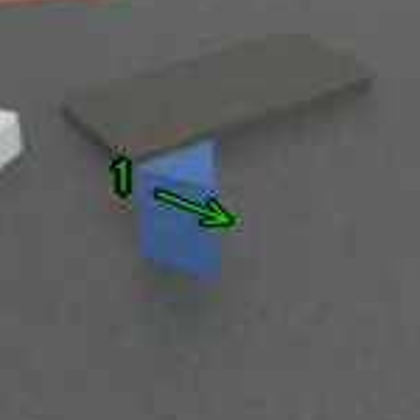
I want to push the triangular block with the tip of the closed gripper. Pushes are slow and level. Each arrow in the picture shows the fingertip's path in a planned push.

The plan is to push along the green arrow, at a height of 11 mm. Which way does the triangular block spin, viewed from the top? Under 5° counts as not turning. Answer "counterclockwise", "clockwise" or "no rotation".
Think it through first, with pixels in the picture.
The push goes from [157, 193] to [227, 220].
In the picture, it goes mostly right.
The center of mass is at [187, 210]. Projected to the push's height, it's at [188, 230].
The push's line passes above the center of mass.
Pushing right, above the center of mass, turns it clockwise.
Answer: clockwise
